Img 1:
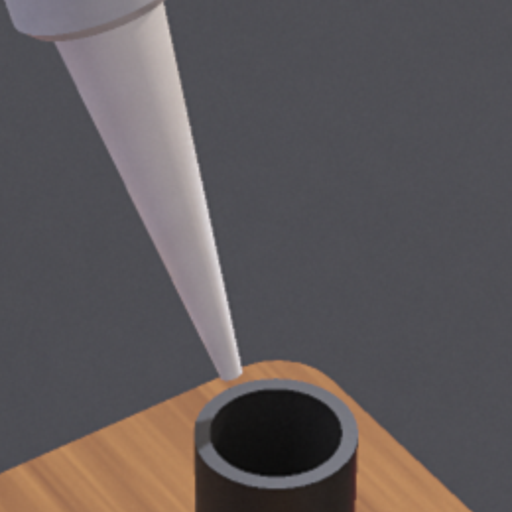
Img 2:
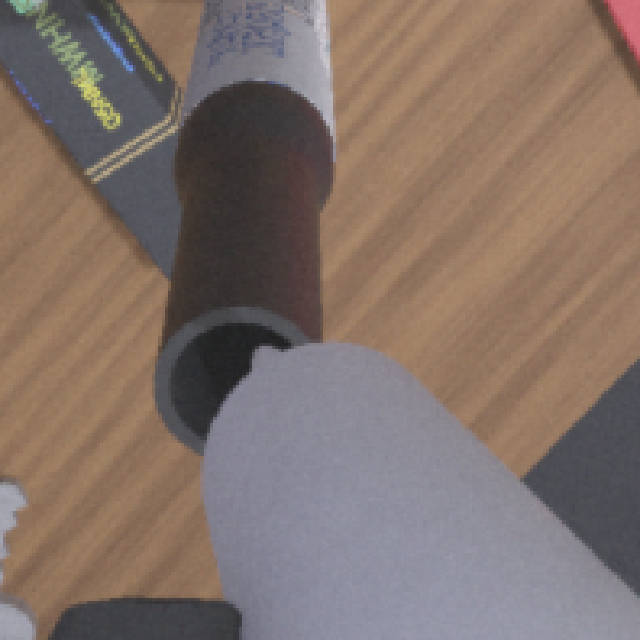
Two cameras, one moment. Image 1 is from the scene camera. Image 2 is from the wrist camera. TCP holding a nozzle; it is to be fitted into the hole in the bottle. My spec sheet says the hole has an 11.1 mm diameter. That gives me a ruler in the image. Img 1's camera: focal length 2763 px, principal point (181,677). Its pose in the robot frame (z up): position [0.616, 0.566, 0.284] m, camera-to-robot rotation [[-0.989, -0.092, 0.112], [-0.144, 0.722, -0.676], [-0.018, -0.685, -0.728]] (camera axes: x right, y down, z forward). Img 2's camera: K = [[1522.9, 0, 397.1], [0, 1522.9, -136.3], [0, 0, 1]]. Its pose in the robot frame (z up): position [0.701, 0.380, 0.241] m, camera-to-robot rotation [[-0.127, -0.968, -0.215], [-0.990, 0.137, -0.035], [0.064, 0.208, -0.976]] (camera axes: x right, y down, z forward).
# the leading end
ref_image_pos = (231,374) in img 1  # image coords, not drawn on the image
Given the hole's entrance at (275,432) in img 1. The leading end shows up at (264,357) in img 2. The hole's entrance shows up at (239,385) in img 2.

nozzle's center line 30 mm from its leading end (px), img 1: (116,45)
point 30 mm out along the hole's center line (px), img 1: (278,133)
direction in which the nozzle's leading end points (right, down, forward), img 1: [0.31, 0.79, 0.53]
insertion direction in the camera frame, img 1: [0.02, 0.69, 0.73]
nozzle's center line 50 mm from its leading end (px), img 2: (375,558)
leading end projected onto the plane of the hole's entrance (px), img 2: (265,334)
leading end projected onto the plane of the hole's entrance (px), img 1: (231,406)

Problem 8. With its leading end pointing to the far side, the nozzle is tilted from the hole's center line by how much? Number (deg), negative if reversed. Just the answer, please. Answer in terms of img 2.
+20

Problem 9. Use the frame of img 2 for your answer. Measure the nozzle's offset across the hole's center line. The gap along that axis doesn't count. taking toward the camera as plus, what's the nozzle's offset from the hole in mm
+5 mm

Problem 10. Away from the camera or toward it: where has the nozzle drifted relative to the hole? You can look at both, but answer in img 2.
Toward it

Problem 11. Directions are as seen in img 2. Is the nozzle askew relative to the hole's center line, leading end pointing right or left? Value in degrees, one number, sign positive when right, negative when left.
-6

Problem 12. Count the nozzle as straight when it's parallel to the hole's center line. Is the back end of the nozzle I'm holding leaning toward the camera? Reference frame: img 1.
No.

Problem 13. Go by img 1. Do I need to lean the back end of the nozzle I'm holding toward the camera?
Yes.

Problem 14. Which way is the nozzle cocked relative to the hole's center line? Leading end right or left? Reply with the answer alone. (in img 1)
right
